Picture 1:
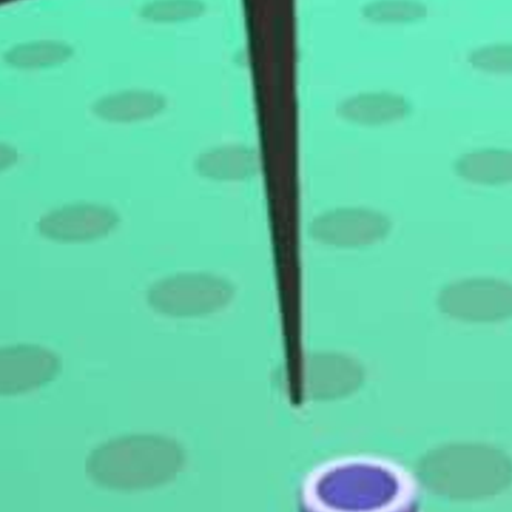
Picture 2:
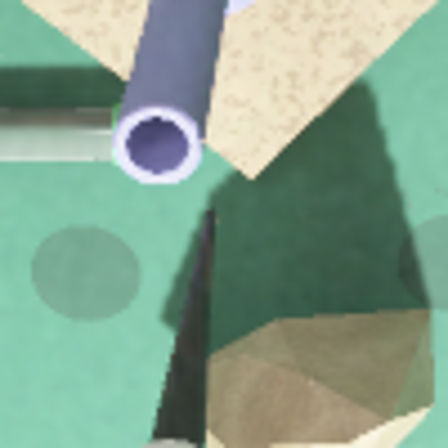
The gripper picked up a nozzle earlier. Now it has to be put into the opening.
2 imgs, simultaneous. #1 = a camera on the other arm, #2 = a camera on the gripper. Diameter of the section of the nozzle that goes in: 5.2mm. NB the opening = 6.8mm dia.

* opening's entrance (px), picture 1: x=357, y=487
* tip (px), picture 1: x=296, y=402
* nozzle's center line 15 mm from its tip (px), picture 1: x=285, y=238
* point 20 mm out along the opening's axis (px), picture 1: x=347, y=267
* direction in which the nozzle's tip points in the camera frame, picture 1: [0.03, 0.76, 0.65]
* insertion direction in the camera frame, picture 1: [0.03, 0.76, 0.65]
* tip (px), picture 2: x=211, y=212
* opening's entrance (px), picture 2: x=157, y=145
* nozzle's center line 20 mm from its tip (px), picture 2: x=198, y=303
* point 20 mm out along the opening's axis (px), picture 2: x=139, y=230
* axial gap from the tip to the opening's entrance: 3.8 mm
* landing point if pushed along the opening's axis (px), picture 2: x=214, y=197
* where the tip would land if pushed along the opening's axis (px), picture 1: x=299, y=440

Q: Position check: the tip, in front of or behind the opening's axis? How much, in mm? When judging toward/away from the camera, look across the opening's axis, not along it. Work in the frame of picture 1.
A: 7.2 mm behind

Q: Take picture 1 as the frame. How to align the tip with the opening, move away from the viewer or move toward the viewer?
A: toward

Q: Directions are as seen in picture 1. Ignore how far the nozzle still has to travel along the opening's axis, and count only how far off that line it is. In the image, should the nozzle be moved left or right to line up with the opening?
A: Right

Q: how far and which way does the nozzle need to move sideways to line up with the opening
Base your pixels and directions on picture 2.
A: 6.9 mm left

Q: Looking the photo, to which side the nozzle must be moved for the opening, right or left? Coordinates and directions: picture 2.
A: Left
